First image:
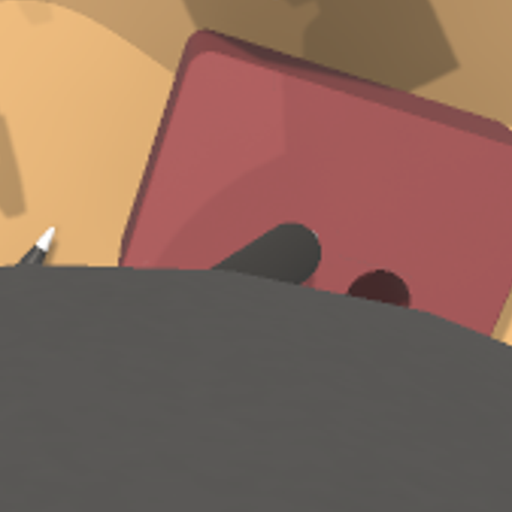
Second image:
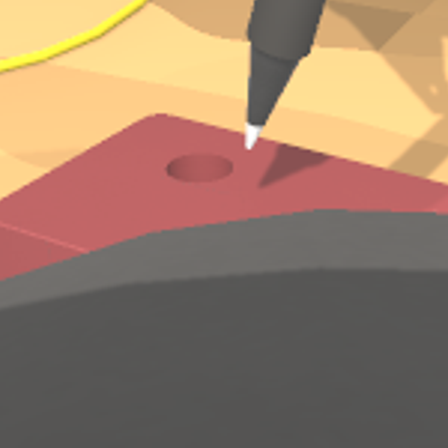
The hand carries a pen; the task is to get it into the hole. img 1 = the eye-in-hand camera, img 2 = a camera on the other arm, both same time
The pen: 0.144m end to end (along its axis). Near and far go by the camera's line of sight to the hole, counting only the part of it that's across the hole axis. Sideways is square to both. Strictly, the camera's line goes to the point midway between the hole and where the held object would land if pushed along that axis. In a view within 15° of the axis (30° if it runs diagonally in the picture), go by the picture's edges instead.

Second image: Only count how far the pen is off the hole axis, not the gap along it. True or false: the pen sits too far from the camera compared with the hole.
False

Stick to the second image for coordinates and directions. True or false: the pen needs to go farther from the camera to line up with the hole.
True

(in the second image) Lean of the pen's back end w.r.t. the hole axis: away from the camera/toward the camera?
Toward

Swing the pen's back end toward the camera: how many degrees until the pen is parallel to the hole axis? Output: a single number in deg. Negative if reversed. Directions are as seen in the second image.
-9

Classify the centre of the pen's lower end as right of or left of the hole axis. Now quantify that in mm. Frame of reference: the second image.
Right, 8.1 mm

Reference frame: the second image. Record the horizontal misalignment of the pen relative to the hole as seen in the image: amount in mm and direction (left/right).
8.1 mm right

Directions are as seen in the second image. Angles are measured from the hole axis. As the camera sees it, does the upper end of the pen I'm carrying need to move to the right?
No

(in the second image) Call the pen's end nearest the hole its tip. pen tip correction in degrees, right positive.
15

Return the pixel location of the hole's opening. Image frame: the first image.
[377, 301]

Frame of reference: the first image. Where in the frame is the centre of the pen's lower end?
[314, 235]

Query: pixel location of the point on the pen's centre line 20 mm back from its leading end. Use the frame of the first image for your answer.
[289, 254]

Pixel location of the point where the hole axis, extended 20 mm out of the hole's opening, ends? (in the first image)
[392, 333]

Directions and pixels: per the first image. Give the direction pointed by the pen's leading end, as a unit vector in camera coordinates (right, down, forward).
[0.37, -0.27, 0.89]

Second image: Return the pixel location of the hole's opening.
[199, 167]

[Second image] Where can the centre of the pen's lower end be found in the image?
[248, 147]

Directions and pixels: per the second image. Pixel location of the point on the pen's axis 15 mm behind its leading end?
[272, 63]

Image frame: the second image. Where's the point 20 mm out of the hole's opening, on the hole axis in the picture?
[193, 56]

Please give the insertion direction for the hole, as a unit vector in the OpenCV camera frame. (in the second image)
[-0.01, 0.83, 0.56]

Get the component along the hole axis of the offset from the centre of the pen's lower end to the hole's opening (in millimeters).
11.8 mm

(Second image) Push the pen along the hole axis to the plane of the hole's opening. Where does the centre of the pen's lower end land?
[250, 214]

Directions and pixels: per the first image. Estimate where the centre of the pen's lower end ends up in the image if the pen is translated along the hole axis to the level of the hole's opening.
[308, 220]
